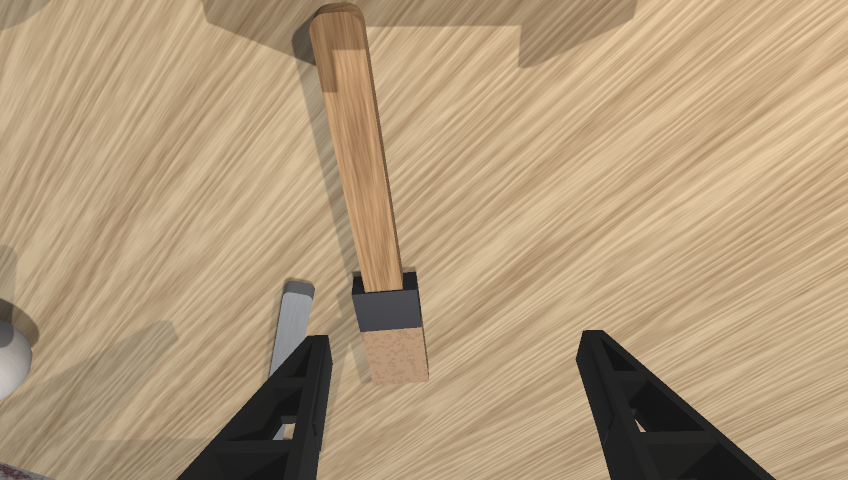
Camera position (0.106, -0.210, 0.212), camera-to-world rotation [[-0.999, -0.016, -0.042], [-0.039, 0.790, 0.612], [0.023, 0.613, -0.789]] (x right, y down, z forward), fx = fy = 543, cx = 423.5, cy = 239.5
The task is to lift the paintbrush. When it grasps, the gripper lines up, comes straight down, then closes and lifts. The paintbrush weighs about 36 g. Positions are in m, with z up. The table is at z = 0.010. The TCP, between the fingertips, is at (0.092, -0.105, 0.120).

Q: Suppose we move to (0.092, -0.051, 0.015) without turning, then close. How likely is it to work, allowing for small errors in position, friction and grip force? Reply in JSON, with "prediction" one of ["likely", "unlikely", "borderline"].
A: {"prediction": "unlikely"}

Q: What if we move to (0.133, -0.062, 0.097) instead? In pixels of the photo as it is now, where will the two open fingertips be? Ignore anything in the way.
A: (224, 382) and (414, 378)

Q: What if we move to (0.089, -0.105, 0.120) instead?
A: (345, 349) and (592, 345)

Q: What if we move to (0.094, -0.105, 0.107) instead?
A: (330, 312) and (561, 308)
